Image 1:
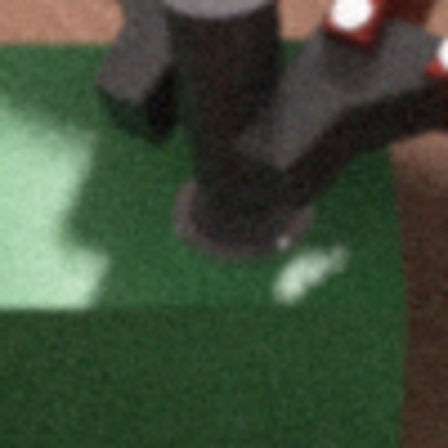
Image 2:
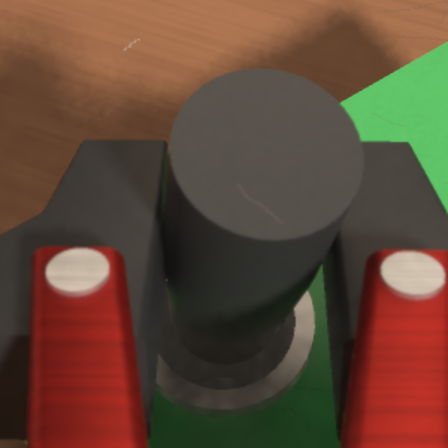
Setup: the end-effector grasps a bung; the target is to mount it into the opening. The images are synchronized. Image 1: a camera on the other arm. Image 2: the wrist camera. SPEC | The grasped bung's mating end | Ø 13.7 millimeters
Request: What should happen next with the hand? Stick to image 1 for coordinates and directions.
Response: Tilt the bung's top 3° right and 7° towards the camera, pivoting on its tip. Then push it straight in.
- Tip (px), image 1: x=241, y=198
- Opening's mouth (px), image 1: x=241, y=208
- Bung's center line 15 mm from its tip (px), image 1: x=231, y=101
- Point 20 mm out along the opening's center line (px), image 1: x=237, y=90
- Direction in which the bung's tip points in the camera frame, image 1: [0.11, 0.86, 0.50]
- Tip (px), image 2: x=223, y=310
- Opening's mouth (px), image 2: x=223, y=319
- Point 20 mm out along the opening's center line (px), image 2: x=220, y=214
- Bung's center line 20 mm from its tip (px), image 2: x=248, y=219
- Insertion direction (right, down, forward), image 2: [0.01, 0.65, 0.76]
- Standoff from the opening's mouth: 1.8 mm
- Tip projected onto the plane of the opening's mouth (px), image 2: x=223, y=319
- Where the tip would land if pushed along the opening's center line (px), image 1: x=241, y=208

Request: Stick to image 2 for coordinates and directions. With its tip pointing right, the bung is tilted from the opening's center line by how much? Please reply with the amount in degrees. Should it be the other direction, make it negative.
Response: -6

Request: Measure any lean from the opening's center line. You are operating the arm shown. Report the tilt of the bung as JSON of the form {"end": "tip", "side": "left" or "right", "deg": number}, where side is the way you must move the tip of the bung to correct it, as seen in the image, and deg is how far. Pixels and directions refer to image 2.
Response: {"end": "tip", "side": "right", "deg": 6}
